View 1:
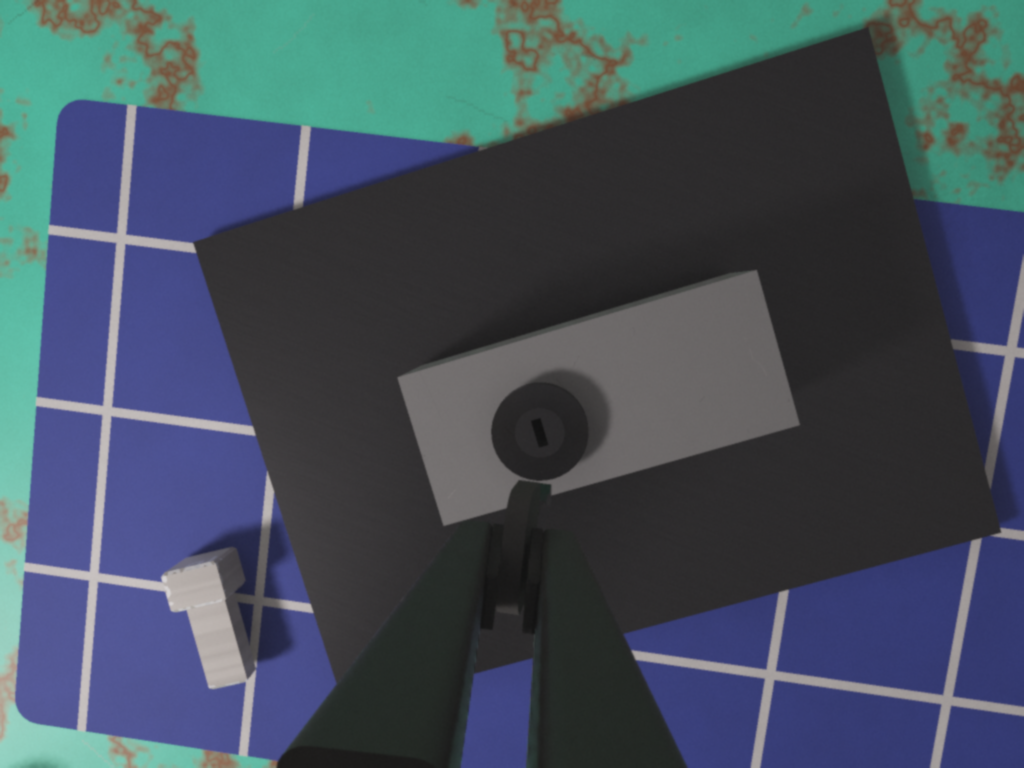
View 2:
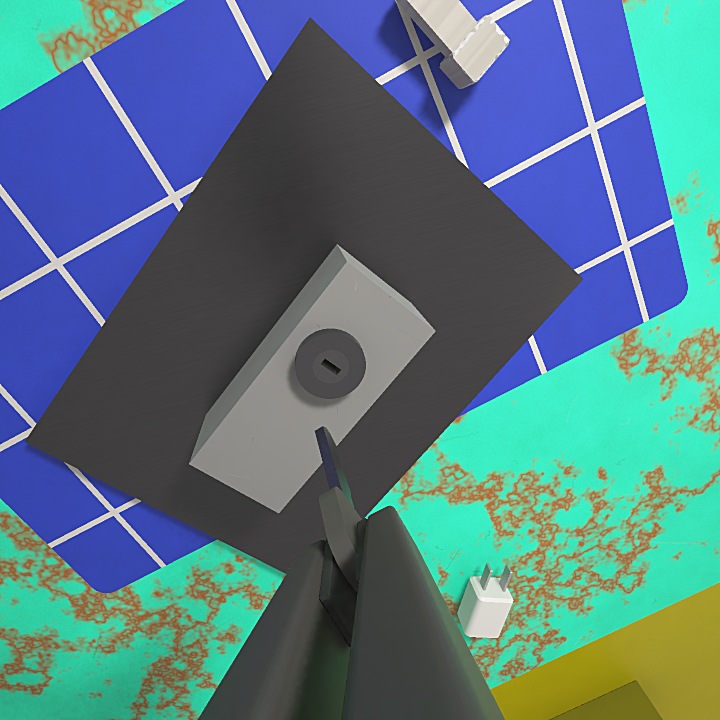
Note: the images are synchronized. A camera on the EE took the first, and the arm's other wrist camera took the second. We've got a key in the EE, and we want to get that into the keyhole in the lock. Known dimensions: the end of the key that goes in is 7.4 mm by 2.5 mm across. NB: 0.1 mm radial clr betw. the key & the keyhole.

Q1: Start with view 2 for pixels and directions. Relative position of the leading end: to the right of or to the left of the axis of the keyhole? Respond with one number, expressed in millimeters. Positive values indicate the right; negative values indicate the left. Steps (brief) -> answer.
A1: Leading end at x=324, y=433, keyhole at x=330, y=366
Gap along the axis ≈ 53.2 mm
Pushed straight in, it lands at x=315, y=359
Its miss has a component of 14.2 px to the left
Scale that way ≈ 2.73 px/mm
Offset = 14.2 / 2.73 = 5.2 mm
So: -5.2
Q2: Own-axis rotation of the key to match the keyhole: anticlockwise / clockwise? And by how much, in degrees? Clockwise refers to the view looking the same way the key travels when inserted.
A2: anticlockwise, 23 deg
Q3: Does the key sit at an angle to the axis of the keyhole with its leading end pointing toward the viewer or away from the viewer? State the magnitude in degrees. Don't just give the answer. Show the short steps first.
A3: If it were straight, the key would be seen about 30° from end-on
It's seen about 30° from end-on
Its back end leans 30 - 30 = 0°
So: 0 deg
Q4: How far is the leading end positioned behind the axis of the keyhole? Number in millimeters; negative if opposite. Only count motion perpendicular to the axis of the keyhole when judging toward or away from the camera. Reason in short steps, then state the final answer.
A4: Leading end at x=324, y=433, keyhole at x=330, y=366
Gap along the axis ≈ 53.2 mm
Pushed straight in, it lands at x=315, y=359
Its miss has a component of 9.7 px toward the viewer
Scale that way ≈ 2.52 px/mm
Offset = 9.7 / 2.52 = 3.8 mm
So: -3.8
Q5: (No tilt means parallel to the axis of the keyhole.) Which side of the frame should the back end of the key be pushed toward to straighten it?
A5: Left
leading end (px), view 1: x=545, y=497
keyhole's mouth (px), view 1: x=539, y=432
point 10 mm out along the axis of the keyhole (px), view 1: x=538, y=438
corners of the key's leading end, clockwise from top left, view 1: x=540, y=491, x=551, y=493, x=550, y=503, x=538, y=501
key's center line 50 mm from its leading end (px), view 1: x=514, y=554
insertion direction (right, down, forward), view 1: [0.06, -0.10, 0.99]
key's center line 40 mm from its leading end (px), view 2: x=354, y=536
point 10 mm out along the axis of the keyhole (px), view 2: x=333, y=377
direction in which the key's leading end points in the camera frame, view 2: [-0.20, -0.34, 0.92]
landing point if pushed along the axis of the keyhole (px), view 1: x=550, y=454
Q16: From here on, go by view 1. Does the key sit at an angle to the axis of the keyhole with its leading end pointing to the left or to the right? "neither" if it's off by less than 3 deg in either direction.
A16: right
